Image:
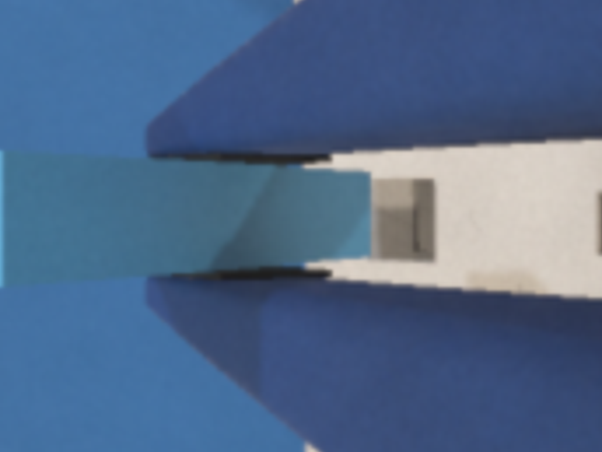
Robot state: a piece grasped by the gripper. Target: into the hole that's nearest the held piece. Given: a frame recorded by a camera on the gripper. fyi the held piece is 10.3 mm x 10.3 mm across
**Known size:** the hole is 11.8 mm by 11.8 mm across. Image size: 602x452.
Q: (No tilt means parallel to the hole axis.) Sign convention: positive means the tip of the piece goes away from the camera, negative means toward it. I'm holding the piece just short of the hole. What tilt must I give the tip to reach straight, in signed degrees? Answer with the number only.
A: -8
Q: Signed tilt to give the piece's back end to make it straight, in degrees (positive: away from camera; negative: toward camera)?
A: +8°
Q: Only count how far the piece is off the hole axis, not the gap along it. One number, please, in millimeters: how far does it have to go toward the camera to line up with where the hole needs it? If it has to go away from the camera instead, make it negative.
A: -6 mm
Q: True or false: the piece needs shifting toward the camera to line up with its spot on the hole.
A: False
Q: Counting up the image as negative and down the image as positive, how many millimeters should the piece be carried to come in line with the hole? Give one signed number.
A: +2 mm
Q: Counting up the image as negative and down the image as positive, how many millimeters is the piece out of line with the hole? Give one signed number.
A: -2 mm
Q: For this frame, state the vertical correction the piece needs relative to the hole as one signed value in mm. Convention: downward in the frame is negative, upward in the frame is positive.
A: -2 mm
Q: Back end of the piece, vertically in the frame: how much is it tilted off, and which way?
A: 2°, up
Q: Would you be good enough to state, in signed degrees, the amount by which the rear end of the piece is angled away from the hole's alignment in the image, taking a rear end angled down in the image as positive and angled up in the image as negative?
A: -2°
